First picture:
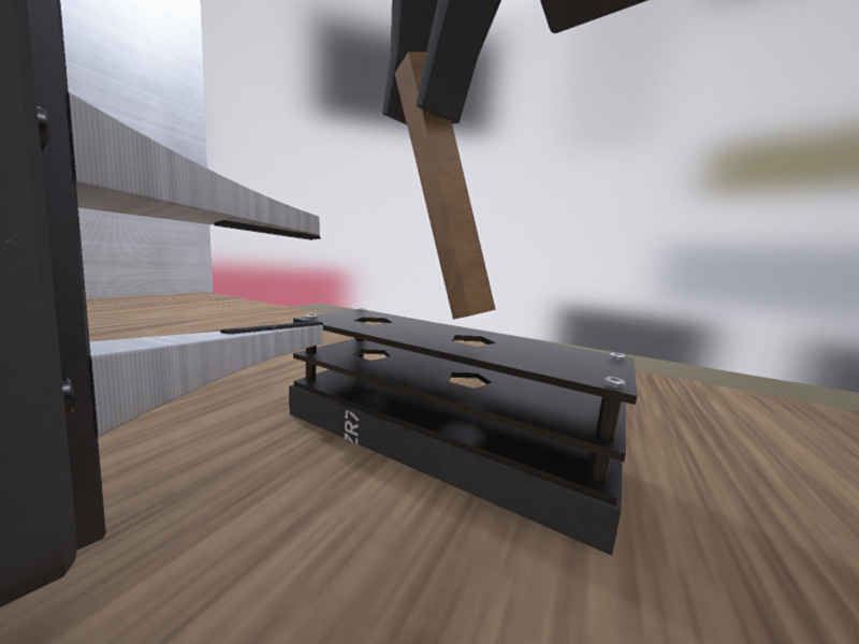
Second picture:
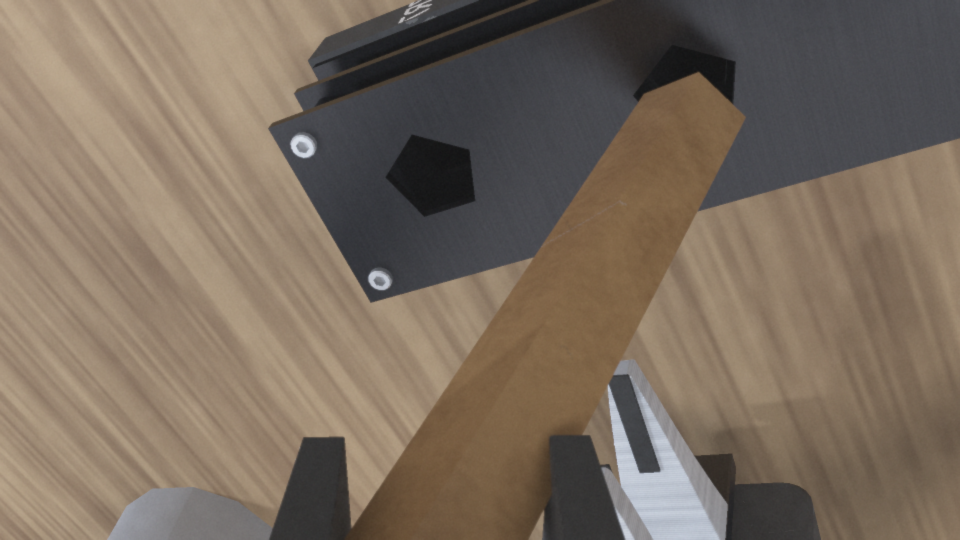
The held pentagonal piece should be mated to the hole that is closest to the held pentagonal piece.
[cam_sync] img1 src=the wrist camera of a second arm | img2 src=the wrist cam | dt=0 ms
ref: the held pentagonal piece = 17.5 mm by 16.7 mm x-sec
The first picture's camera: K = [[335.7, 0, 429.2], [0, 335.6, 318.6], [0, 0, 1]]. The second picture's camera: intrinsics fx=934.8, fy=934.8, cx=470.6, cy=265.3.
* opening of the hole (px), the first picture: (472, 340)
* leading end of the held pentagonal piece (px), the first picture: (475, 314)
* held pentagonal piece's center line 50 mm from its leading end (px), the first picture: (446, 192)
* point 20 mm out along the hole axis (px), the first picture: (477, 290)
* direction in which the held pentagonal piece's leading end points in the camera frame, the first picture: [0.23, 0.97, 0.00]
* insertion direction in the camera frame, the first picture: [-0.07, 0.98, 0.18]
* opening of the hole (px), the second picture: (688, 93)
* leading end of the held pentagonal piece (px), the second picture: (691, 119)
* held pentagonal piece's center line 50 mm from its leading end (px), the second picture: (580, 309)
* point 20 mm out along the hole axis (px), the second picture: (693, 144)
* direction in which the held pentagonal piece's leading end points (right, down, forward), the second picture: [0.45, -0.62, 0.64]
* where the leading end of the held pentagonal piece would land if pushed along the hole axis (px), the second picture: (689, 93)
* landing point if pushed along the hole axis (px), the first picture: (472, 340)
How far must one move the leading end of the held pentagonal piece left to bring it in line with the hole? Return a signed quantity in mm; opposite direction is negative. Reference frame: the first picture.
0
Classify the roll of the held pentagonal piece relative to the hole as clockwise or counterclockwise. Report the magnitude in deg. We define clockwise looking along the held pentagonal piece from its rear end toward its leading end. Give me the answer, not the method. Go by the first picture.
clockwise, 24.3°
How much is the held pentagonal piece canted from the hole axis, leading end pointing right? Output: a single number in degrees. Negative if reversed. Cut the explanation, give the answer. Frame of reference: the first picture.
+18.7
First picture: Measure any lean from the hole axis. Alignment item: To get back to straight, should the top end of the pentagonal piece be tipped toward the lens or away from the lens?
The top end should be tipped 7.8° toward the lens.
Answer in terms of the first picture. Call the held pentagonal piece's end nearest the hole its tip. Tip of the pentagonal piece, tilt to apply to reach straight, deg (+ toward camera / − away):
-7.8°
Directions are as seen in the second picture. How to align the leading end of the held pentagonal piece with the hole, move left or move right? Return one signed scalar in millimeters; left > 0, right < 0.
0
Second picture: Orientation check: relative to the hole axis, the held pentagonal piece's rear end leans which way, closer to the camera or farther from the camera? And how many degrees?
farther, 4.2°
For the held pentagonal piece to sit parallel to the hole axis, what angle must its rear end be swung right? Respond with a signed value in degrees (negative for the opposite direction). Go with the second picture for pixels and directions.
+19.8
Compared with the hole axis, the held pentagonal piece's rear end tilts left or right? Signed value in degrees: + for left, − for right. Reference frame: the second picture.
+19.8
